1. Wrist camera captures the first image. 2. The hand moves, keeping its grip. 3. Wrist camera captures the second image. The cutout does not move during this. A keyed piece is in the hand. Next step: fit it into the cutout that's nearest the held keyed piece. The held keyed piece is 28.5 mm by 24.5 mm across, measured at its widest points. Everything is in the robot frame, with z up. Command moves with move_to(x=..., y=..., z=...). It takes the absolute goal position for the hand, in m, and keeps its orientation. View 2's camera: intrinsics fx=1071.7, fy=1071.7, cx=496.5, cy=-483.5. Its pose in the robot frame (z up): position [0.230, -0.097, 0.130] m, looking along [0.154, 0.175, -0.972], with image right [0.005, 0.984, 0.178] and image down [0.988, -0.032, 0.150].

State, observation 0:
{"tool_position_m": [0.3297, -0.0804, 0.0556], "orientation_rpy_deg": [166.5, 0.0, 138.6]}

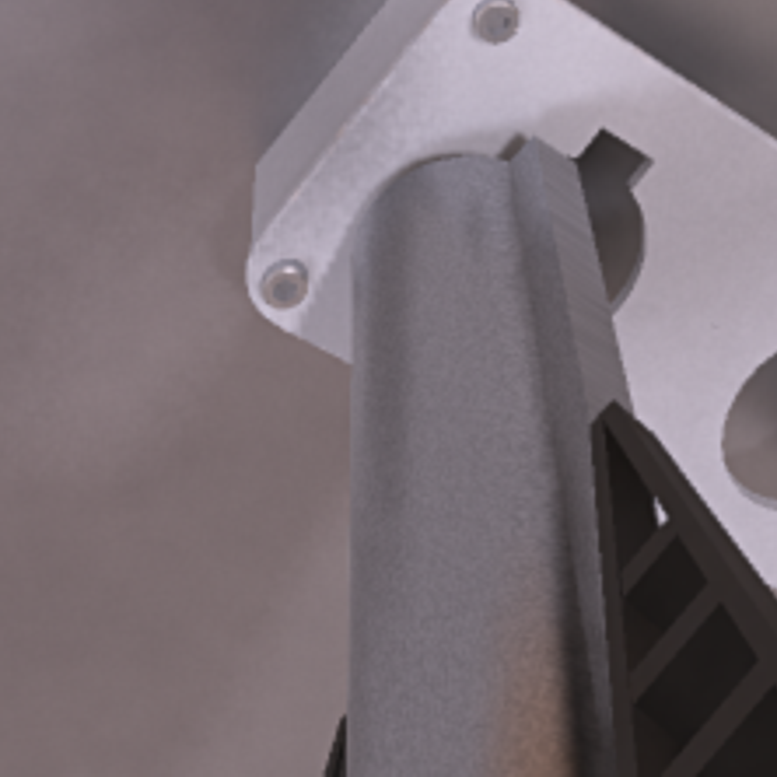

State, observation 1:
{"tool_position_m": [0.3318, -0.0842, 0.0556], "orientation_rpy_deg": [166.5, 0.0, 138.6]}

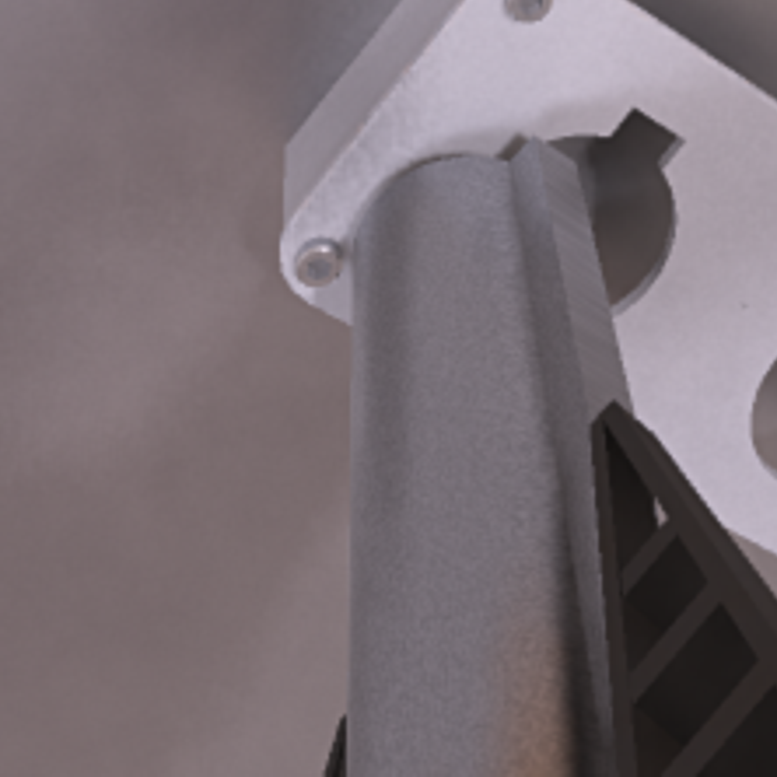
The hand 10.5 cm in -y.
move_to(x=0.3318, y=-0.1892, z=0.0556)
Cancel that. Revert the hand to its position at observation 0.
move_to(x=0.3297, y=-0.0804, z=0.0556)
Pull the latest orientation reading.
[166.5, 0.0, 138.6]
